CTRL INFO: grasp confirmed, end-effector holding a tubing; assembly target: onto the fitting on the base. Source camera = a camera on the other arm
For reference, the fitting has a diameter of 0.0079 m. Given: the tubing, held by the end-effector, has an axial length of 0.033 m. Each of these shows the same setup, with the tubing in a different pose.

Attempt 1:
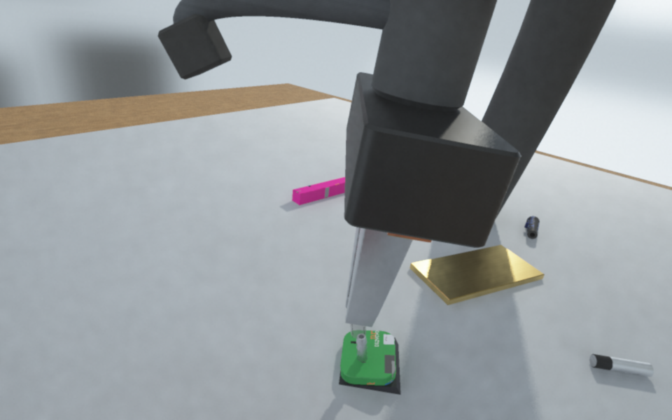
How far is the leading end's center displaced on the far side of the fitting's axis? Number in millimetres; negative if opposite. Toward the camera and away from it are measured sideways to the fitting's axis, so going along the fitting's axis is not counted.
-5

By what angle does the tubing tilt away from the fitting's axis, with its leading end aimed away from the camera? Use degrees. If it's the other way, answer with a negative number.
-0.4
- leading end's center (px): [358, 333]
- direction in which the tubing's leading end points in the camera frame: [0.08, 0.90, 0.43]

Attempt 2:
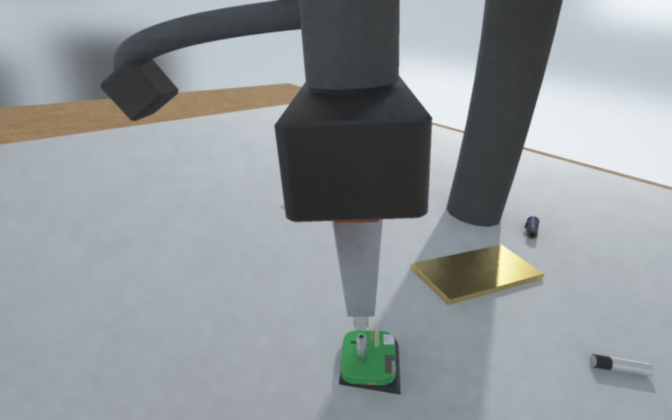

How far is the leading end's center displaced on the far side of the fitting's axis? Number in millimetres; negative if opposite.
0

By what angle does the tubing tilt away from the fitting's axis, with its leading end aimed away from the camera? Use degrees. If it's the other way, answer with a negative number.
-0.1
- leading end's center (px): [361, 325]
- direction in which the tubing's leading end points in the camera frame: [0.06, 0.90, 0.43]

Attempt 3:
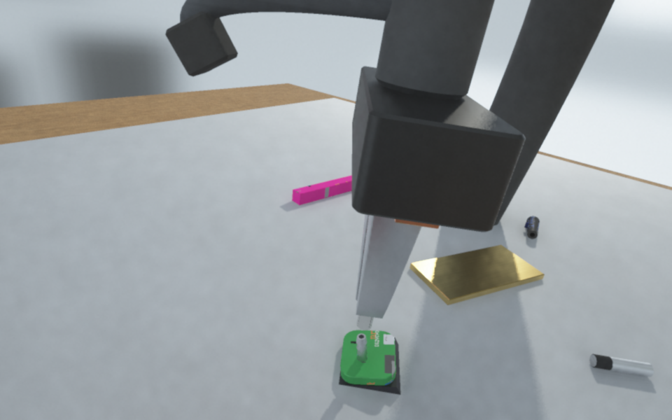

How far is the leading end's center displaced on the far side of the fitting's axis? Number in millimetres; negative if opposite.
0

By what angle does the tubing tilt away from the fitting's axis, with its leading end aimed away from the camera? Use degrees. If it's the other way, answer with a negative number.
0.0
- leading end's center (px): [363, 325]
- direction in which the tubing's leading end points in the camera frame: [-0.15, 0.89, 0.44]

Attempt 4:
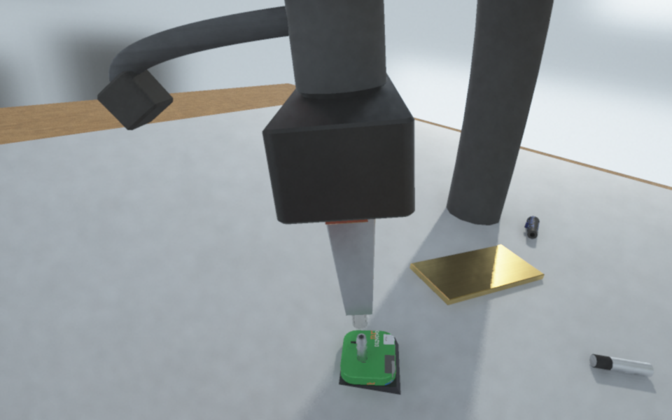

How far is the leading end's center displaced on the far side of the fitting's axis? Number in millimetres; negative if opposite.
4

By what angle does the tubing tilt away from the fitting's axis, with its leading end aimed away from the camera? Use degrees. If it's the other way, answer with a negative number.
-0.8
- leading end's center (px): [360, 324]
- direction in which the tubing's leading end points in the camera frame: [0.09, 0.90, 0.42]

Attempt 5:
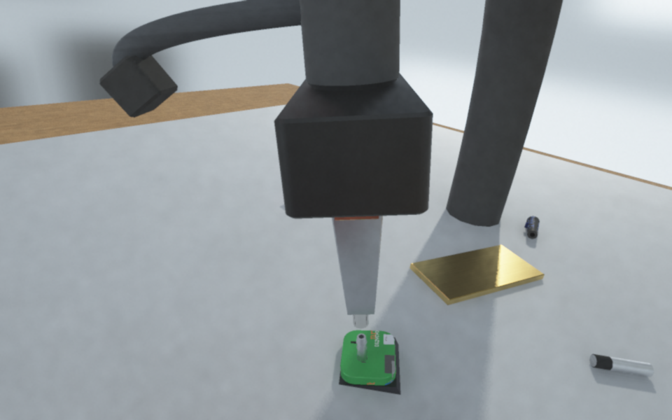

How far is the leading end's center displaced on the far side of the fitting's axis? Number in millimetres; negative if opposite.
0

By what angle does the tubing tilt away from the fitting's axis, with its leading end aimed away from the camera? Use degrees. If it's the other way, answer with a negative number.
0.0
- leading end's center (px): [360, 323]
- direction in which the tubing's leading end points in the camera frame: [0.06, 0.90, 0.44]

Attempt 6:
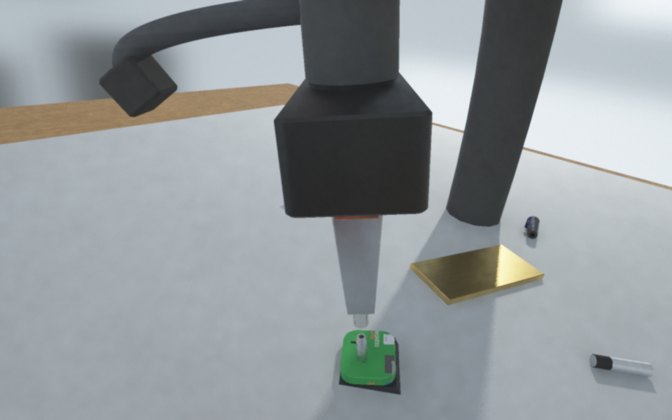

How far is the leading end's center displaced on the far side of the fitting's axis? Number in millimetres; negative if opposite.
0

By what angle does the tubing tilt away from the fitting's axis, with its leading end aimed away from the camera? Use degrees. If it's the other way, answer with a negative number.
0.0
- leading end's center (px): [360, 323]
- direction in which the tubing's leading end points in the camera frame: [0.06, 0.90, 0.44]

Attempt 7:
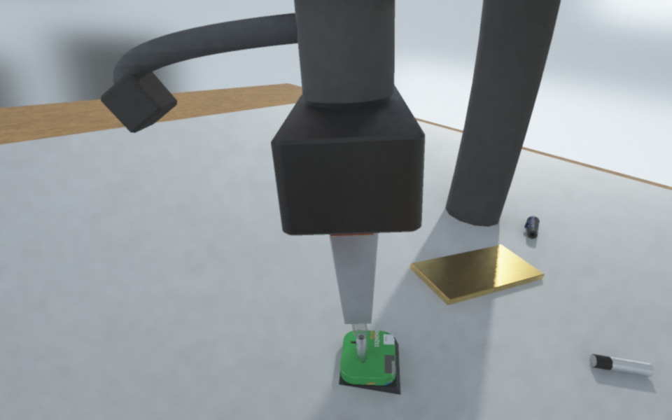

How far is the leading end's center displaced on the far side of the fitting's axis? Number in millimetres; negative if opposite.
-1

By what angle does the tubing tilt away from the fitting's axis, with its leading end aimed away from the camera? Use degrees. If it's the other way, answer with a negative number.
-4.3
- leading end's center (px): [361, 333]
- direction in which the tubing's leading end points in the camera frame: [0.19, 0.91, 0.36]

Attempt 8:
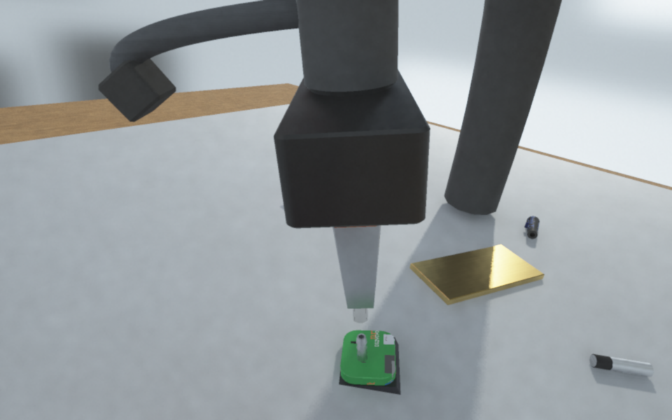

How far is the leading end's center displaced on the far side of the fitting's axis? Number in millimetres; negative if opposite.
6

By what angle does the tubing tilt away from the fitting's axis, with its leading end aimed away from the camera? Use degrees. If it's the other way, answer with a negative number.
-6.4
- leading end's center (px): [360, 318]
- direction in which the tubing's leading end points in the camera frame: [0.05, 0.94, 0.33]
